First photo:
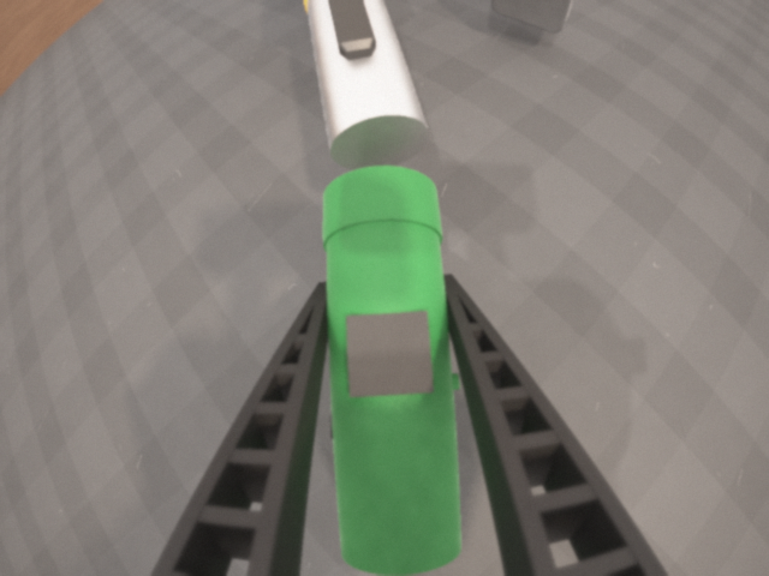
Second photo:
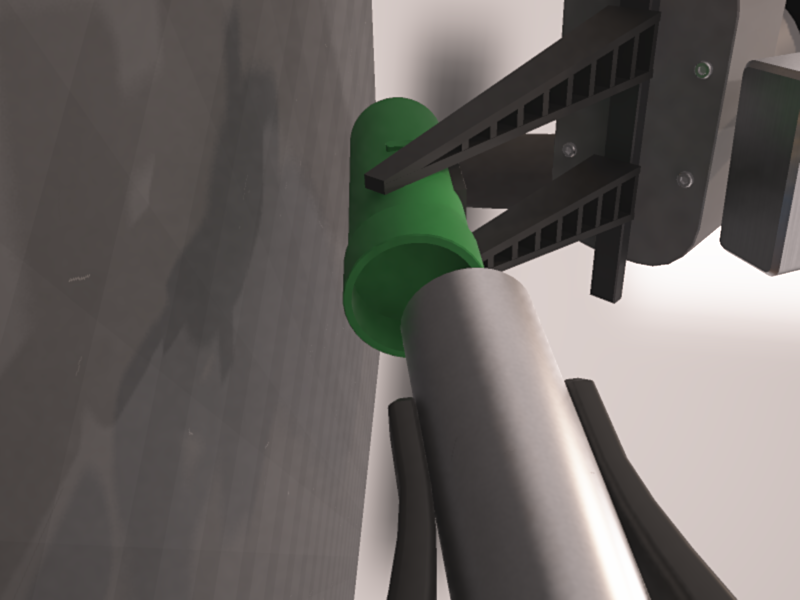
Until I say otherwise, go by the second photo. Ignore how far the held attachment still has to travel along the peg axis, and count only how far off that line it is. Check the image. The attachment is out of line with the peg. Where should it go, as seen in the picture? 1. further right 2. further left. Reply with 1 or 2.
1
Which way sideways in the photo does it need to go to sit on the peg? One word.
right
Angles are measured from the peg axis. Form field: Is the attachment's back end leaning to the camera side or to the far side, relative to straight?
The back end leans 9° to the far side.
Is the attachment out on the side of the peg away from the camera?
Yes
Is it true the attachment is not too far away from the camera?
No
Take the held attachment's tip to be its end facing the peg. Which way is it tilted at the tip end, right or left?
left
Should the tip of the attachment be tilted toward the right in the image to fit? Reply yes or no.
yes
